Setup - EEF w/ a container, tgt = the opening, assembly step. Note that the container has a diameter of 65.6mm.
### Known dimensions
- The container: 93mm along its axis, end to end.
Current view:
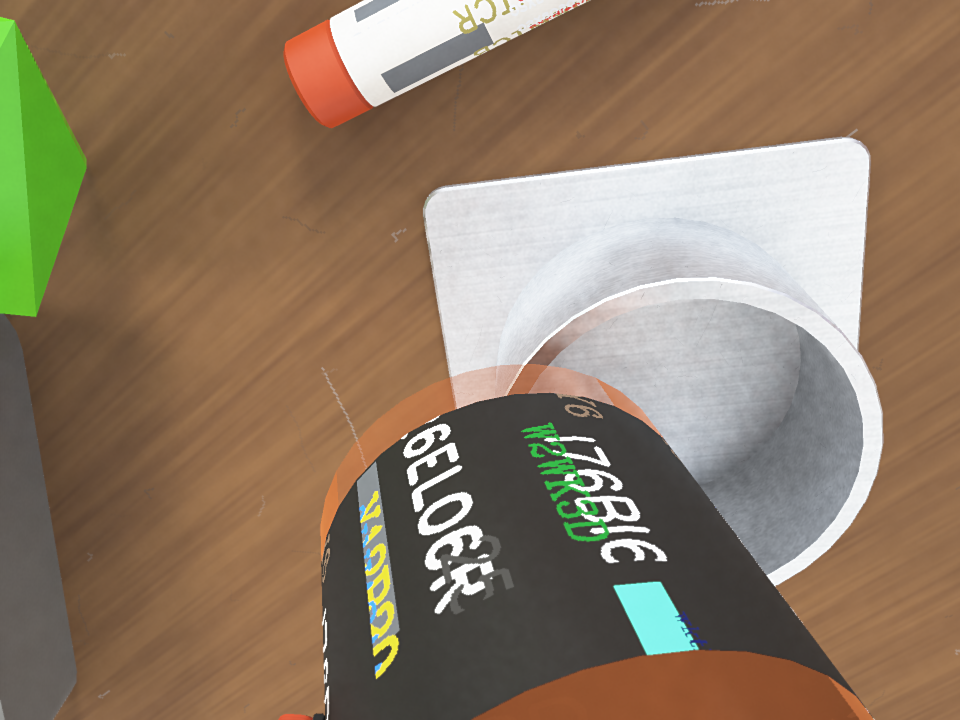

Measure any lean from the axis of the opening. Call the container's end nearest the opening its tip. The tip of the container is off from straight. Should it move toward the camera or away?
away

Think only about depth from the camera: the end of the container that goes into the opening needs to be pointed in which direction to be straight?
Away from the camera

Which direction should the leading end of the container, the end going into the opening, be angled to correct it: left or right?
right

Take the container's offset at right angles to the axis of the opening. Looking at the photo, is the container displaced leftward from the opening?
Yes

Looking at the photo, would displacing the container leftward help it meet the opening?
No

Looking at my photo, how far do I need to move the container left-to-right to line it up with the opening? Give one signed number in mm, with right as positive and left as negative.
+35.5 mm
